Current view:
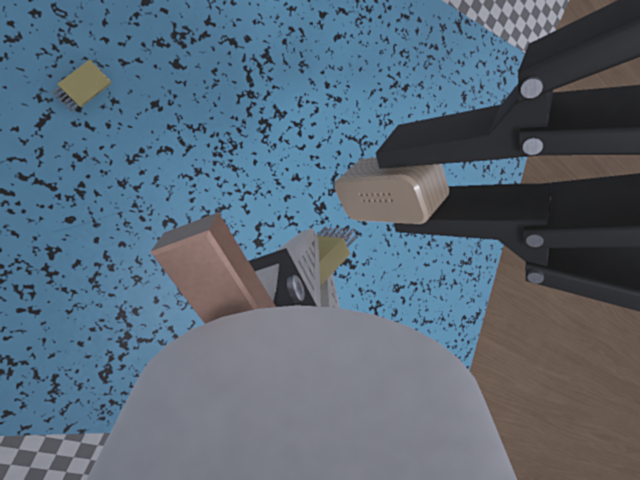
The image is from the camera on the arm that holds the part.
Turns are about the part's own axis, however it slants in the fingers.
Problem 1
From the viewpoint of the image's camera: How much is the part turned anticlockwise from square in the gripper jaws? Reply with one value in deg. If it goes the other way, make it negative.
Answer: +3

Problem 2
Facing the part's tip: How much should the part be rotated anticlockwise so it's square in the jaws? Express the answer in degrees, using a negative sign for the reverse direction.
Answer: +3
